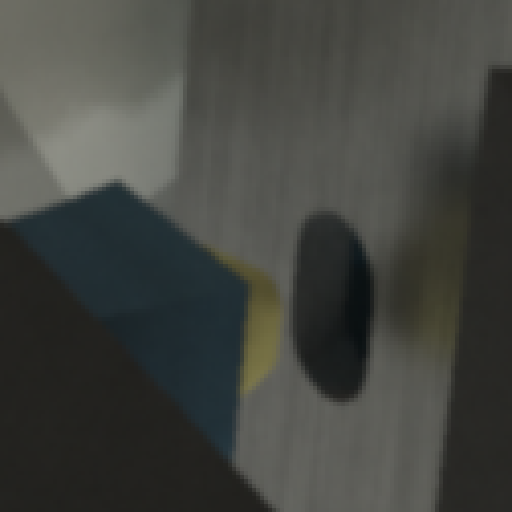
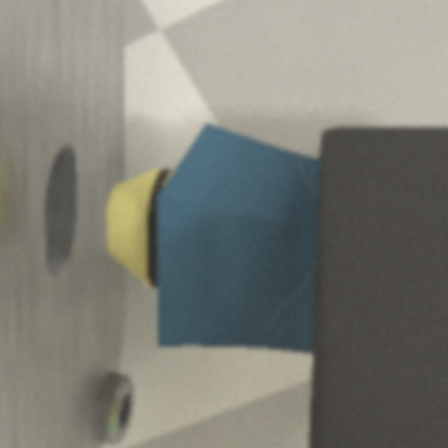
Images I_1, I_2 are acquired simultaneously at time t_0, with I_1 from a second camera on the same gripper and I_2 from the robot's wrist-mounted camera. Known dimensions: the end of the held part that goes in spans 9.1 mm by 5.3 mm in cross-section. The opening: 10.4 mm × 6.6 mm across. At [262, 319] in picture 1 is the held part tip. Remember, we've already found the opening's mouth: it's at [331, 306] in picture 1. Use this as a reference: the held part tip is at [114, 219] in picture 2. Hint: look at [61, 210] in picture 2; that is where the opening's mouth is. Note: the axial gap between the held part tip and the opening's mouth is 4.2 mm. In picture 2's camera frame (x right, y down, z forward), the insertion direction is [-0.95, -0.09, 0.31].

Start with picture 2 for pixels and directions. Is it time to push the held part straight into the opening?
Yes. It's lined up and straight, so push it straight in.
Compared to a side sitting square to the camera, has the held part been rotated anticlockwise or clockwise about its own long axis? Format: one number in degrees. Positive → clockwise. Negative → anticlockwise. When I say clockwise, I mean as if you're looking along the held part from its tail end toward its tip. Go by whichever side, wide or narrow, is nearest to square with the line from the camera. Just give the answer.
-31.5
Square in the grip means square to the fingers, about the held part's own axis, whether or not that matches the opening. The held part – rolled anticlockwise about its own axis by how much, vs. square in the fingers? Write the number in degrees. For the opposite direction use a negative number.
0.0
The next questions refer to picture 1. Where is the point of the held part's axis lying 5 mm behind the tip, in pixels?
[177, 335]
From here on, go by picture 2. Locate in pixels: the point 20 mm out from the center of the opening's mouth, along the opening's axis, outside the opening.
[322, 256]
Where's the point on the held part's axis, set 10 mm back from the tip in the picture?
[243, 242]
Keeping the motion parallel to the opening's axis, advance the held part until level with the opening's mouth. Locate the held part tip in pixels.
[61, 210]
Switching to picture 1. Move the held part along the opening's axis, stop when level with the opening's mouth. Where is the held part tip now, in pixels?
[331, 306]
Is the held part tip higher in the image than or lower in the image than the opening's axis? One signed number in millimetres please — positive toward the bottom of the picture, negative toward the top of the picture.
0
